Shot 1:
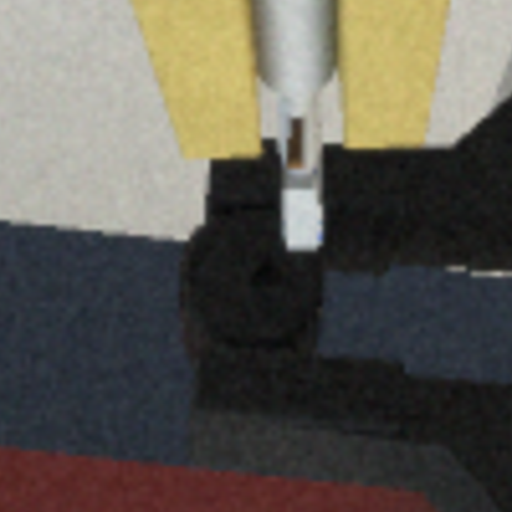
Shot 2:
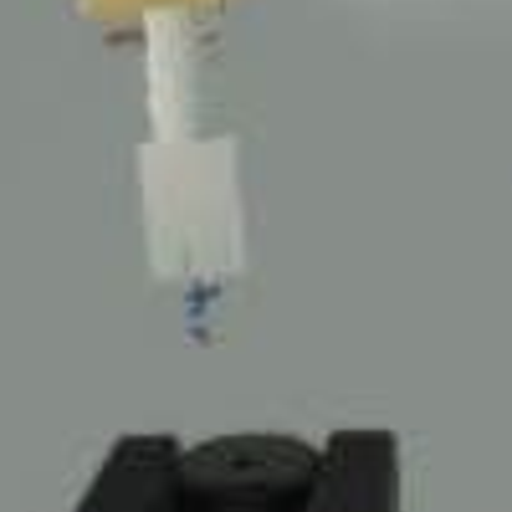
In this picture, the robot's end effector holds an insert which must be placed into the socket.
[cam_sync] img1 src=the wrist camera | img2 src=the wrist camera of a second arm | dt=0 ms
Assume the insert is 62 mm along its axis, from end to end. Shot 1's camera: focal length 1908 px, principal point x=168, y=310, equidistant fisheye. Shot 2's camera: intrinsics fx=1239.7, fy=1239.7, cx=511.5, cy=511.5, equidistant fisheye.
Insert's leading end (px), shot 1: x=305, y=234
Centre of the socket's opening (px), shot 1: x=269, y=273
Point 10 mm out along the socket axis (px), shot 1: x=272, y=237
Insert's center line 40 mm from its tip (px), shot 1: x=296, y=55
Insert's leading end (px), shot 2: x=206, y=343
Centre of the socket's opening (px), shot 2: x=243, y=463
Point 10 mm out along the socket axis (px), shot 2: x=235, y=382
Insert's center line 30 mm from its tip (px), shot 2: x=179, y=66
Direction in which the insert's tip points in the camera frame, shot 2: [0.04, 0.92, 0.39]
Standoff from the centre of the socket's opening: 15.8 mm
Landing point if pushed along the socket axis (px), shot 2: x=220, y=476
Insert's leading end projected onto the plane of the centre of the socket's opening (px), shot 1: x=299, y=291
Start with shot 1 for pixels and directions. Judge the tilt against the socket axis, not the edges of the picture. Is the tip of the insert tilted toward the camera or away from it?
away
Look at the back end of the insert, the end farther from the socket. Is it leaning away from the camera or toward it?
Toward it
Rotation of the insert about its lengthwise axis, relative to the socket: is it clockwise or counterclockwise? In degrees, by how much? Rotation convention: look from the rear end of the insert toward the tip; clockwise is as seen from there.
Hard to tell from this view: somewhere between 13.0° clockwise and 23.0° counterclockwise. A closer look or another angle would help.
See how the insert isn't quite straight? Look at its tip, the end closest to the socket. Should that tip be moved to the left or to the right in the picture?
Left
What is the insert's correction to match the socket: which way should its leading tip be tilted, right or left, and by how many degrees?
Left, 3.3 degrees
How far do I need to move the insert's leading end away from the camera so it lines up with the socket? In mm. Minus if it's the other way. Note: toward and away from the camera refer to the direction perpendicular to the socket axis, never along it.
1.9
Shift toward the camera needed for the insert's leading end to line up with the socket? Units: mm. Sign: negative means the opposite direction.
-1.9
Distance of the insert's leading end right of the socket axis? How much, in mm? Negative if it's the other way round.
3.5
